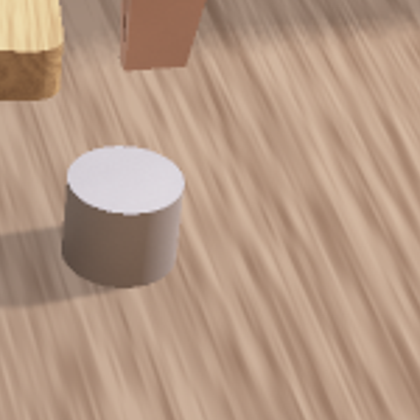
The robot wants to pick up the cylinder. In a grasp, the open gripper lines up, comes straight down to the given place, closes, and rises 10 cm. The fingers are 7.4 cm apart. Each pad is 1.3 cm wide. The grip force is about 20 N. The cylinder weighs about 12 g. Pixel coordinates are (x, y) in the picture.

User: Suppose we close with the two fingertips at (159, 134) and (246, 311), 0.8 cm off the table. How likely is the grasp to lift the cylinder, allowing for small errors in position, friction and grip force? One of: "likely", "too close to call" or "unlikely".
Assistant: unlikely
